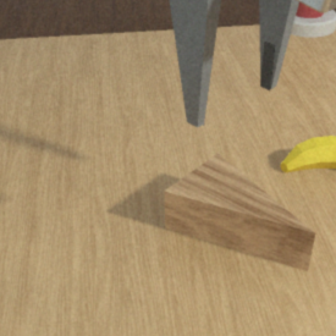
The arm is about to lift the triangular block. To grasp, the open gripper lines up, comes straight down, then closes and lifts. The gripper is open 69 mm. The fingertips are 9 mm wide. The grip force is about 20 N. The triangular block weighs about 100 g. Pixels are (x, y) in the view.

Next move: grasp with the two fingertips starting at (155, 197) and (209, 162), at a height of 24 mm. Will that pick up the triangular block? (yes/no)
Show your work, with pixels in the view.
Way in: clear.
Between the pads: nothing. They close 5 mm to the side of it.
Answer: no
